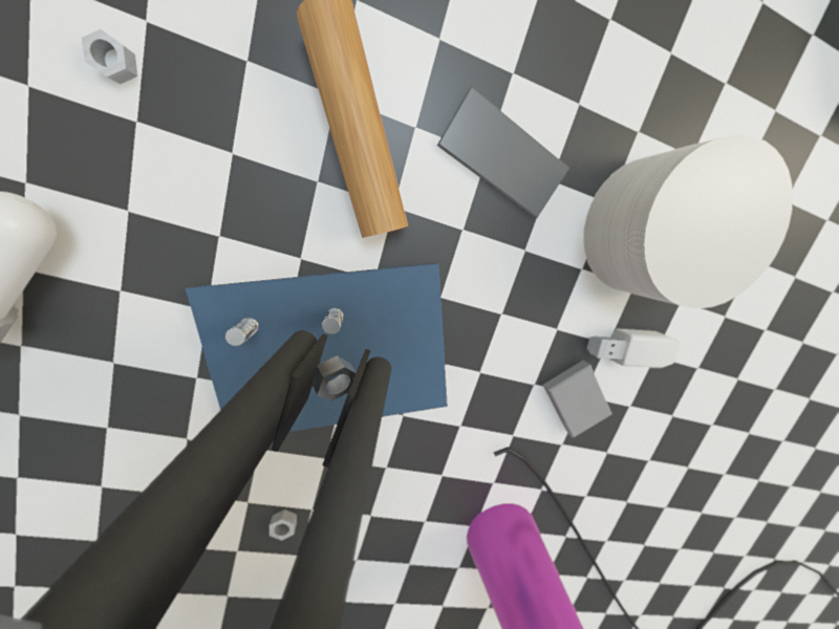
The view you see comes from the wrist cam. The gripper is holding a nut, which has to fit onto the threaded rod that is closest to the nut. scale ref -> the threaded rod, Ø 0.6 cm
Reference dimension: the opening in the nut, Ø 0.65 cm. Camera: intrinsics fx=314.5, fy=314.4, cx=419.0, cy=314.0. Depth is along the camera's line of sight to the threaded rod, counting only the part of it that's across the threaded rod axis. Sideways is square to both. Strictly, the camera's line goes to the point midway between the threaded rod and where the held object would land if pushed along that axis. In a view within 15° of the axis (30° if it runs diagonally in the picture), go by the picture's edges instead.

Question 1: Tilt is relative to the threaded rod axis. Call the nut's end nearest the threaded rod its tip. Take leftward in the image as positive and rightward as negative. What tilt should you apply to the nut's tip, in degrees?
-32°

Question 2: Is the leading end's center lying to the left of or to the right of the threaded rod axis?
right

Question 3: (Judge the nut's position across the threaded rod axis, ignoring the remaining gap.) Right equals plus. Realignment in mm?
-3.9 mm

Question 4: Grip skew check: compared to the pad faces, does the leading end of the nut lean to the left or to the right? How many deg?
left, 39°

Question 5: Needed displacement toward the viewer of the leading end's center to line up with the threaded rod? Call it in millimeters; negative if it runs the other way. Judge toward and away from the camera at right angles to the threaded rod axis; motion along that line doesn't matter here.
4.9

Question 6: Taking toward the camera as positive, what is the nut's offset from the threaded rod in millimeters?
-4.9 mm

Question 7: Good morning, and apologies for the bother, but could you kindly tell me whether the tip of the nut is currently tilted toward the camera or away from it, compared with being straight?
Toward

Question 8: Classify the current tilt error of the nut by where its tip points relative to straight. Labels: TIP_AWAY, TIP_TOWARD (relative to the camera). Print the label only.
TIP_TOWARD

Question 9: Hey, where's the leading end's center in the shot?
(330, 372)

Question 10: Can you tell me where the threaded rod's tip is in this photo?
(331, 326)

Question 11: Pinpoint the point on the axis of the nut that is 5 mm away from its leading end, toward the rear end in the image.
(338, 384)

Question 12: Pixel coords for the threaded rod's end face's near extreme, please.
(333, 318)

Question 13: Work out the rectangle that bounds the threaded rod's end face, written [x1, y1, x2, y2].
[322, 317, 340, 334]

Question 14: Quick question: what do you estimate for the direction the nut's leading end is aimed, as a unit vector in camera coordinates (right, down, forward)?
[-0.56, -0.51, 0.65]

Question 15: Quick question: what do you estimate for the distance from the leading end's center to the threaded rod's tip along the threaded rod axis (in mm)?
22.3 mm

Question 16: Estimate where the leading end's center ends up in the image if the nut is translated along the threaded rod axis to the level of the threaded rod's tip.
(338, 342)

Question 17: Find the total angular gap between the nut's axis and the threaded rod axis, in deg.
33°

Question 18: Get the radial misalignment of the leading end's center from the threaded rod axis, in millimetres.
6.2 mm
